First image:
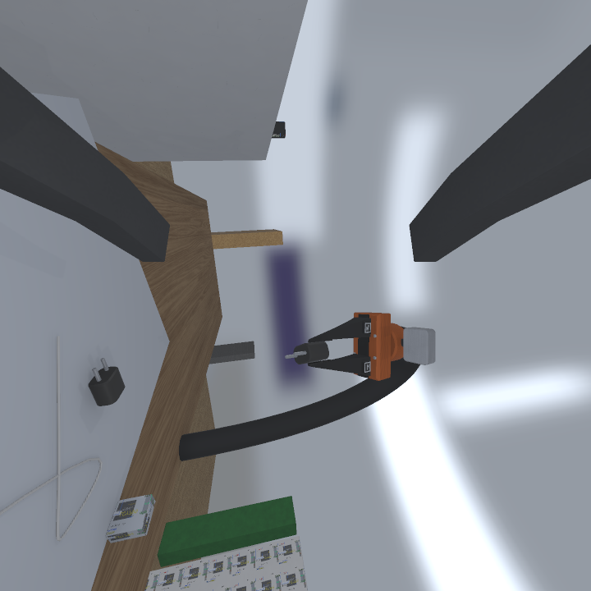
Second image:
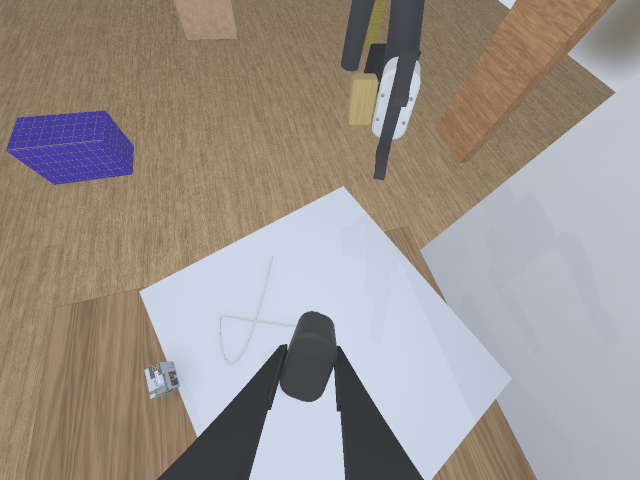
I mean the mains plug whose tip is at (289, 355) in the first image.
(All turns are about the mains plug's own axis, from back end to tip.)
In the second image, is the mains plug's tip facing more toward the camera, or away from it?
Away
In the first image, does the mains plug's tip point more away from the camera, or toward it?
Toward
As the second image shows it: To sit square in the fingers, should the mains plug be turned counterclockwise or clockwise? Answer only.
Counterclockwise
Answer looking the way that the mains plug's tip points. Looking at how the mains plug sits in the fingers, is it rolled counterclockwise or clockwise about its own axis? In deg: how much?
Clockwise, 20°
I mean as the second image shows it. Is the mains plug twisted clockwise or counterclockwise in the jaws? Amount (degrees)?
Clockwise, 20°
